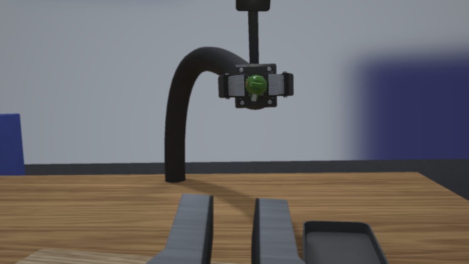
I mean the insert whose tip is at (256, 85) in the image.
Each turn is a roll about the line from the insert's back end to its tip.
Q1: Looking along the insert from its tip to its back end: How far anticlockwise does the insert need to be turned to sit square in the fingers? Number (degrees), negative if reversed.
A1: 11
